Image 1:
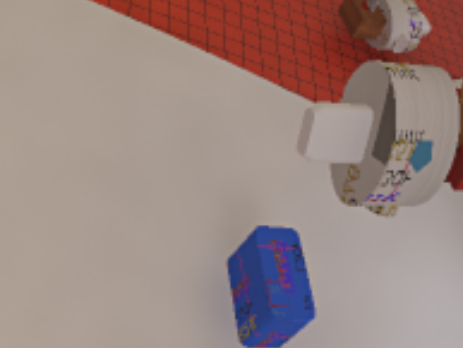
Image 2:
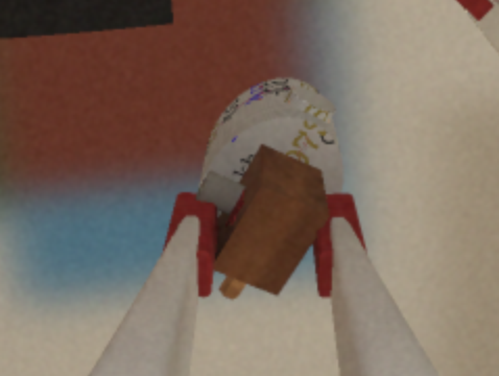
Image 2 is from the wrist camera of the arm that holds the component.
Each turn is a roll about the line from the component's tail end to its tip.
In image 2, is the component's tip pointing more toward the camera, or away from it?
away

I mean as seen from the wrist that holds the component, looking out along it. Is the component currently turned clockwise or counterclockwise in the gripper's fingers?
clockwise
